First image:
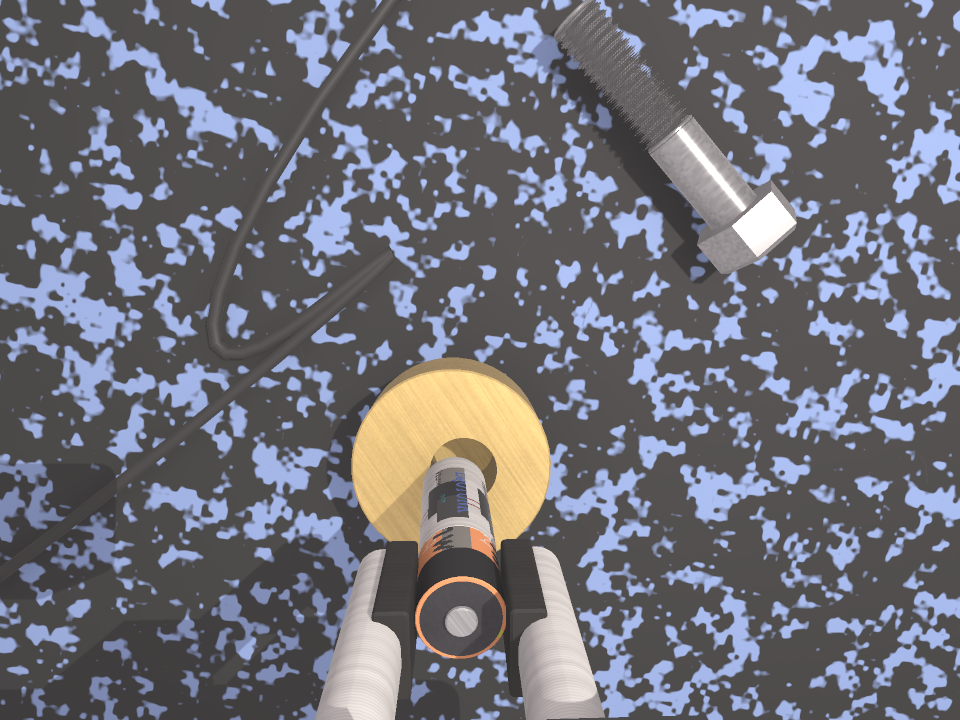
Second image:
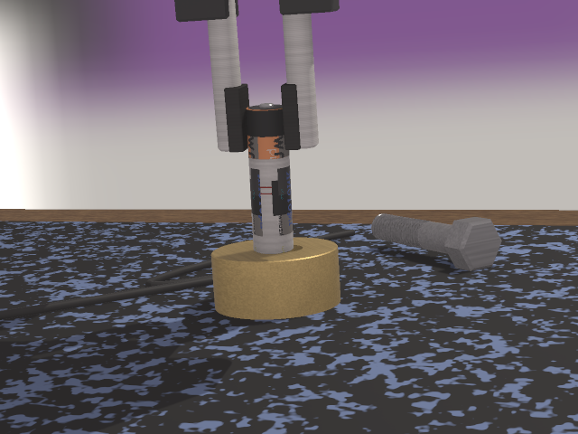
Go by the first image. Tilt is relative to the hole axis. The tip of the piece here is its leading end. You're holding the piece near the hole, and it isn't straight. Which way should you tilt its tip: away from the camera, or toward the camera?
away

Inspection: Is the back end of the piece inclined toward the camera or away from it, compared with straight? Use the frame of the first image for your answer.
The back end is inclined 4.8° away from the camera.

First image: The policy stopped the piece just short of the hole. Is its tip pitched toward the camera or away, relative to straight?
Its tip is pitched toward the camera.

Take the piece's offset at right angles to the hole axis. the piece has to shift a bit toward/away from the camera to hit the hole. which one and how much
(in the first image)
toward, 4.4 mm

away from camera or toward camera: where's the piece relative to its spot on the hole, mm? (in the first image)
away from camera, 4.4 mm

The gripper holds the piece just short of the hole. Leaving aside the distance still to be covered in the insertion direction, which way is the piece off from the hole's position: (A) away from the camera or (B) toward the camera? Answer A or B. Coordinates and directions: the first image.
A

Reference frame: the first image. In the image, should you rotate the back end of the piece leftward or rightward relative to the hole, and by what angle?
Leftward, 2.2°

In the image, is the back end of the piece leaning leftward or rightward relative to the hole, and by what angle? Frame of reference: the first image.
Rightward, 2.2°

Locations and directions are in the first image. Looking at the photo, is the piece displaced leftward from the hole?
Yes

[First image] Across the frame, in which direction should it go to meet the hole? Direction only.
right
